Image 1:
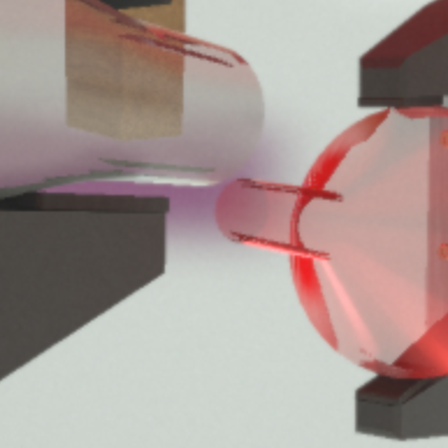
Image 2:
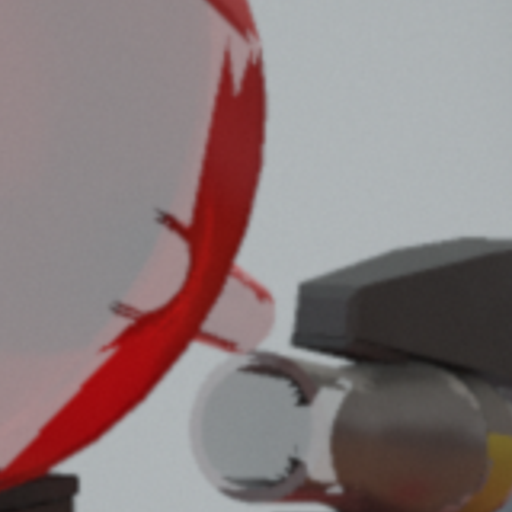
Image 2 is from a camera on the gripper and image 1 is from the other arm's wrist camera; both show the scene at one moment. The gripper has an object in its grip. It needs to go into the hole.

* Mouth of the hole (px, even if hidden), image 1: (203, 114)
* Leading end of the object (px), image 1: (241, 210)
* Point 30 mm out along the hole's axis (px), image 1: (299, 132)
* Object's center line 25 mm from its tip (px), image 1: (322, 224)
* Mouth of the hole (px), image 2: (255, 426)
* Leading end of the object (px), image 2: (239, 316)
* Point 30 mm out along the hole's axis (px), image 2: (131, 411)
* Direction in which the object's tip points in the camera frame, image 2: [0.41, 0.21, 0.89]
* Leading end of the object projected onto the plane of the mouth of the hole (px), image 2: (272, 325)
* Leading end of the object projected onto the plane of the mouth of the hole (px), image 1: (207, 209)

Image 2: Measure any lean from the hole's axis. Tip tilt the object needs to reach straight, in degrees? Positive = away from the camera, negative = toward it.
-3°

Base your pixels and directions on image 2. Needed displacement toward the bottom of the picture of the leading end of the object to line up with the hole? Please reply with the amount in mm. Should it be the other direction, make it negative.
+13.6

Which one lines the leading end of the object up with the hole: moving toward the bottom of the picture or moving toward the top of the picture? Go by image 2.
Down

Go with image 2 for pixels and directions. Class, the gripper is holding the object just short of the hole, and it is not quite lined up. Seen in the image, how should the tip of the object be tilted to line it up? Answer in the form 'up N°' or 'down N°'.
up 6°

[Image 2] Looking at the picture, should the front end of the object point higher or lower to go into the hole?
higher
